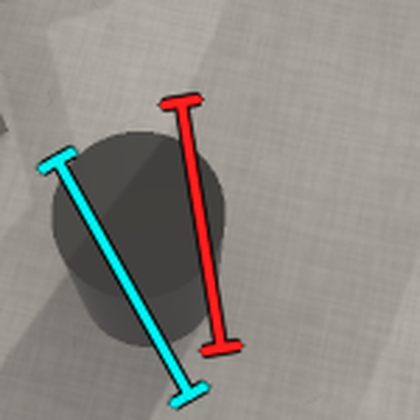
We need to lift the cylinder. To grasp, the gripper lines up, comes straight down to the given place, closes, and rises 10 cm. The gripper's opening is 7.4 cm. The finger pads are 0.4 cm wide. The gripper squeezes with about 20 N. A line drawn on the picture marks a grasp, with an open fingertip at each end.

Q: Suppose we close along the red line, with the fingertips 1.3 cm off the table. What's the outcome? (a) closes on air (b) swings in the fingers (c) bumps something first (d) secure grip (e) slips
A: e
